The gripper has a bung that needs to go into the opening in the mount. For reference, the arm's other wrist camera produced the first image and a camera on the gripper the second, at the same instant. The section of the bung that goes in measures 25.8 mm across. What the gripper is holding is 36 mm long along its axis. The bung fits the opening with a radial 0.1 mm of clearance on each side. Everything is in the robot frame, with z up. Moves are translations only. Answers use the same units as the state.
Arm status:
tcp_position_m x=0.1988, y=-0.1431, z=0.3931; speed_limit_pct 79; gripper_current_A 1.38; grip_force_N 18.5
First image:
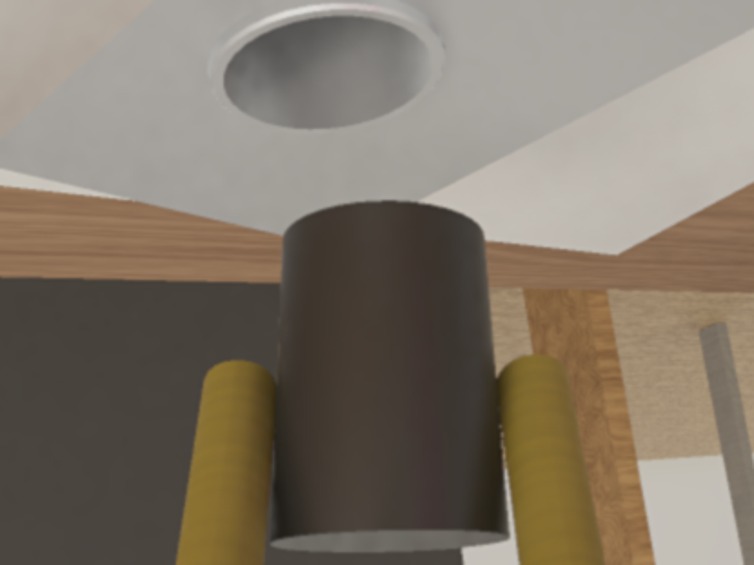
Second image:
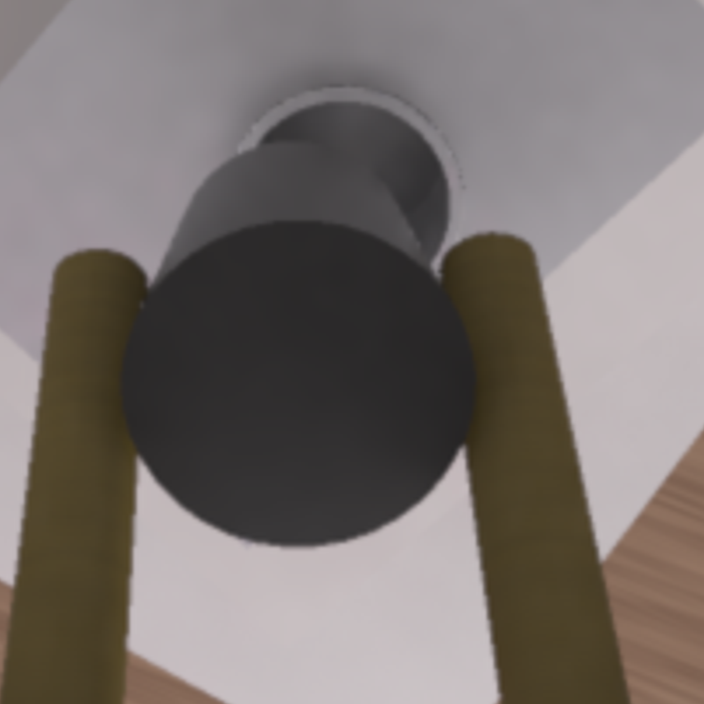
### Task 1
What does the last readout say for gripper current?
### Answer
1.38 A
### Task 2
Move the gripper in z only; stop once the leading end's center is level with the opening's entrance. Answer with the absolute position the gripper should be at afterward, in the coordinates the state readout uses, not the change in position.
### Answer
x=0.1988, y=-0.1431, z=0.3711
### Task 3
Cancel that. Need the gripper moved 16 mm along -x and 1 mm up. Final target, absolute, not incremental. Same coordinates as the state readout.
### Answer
x=0.1828, y=-0.1431, z=0.3941
